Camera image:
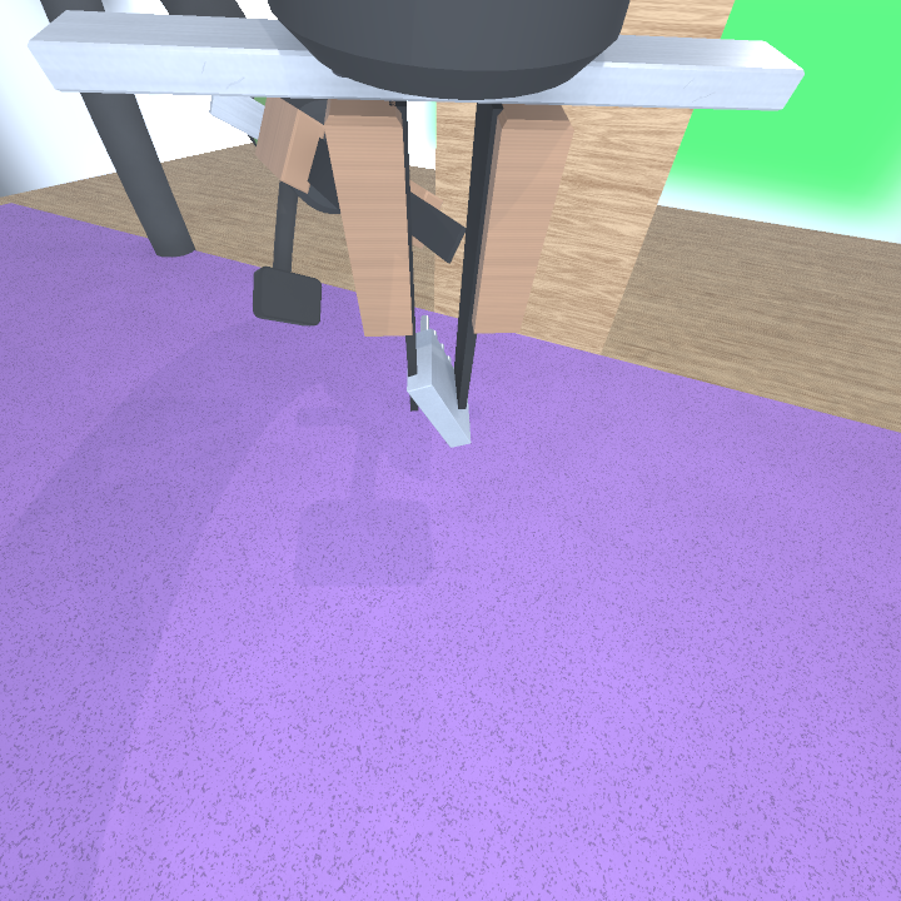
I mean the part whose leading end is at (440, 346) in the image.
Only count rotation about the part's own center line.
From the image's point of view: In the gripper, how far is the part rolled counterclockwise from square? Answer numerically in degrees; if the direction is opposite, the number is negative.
+23

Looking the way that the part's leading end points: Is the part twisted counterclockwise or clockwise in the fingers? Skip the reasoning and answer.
Counterclockwise

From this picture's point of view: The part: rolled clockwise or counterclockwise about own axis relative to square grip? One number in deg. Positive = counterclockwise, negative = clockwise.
+23

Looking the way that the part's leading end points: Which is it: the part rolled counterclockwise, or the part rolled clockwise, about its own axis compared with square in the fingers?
Counterclockwise
